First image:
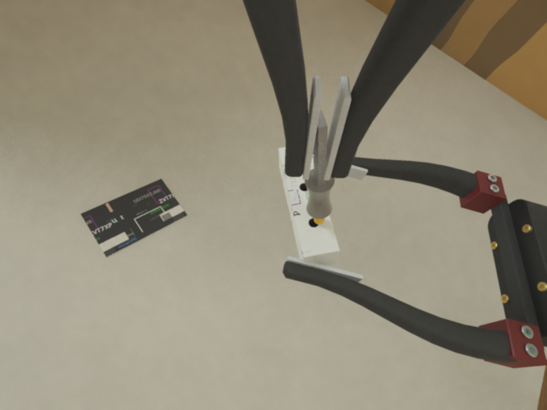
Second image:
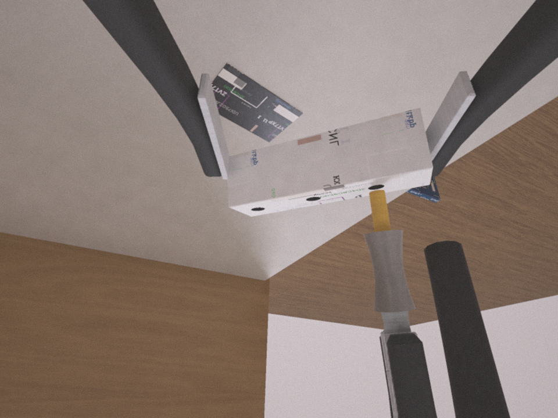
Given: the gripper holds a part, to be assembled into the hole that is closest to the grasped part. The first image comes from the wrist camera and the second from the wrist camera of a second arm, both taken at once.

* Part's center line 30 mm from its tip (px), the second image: (391, 291)
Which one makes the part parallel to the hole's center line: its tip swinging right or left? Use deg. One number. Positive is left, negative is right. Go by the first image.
4.1
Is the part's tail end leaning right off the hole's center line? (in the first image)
No
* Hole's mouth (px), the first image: (313, 222)
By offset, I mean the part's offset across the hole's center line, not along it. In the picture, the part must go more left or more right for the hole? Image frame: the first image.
More left
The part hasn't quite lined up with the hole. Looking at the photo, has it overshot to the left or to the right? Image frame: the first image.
It has overshot to the right.
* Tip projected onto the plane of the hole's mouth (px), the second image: (375, 185)
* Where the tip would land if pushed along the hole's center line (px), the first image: (318, 222)
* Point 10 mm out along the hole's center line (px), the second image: (381, 218)
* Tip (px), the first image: (319, 220)
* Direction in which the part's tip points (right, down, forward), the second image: [-0.09, -0.98, 0.18]
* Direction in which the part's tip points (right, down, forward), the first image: [0.12, 0.48, 0.87]
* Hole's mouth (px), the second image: (376, 187)
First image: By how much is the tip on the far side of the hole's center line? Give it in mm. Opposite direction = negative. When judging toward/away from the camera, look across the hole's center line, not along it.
0.8
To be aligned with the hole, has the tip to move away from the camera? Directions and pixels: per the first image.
No
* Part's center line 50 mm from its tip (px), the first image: (319, 155)
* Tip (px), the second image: (376, 191)
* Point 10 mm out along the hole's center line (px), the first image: (315, 213)
